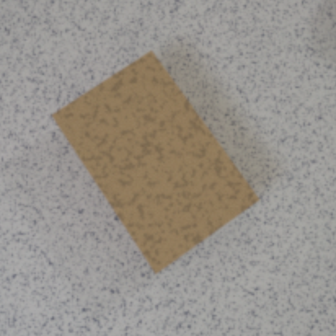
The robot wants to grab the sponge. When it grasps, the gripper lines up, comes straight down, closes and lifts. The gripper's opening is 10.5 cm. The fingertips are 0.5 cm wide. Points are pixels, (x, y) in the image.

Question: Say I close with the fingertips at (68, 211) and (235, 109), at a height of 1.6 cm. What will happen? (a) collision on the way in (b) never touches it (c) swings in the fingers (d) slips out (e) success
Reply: e
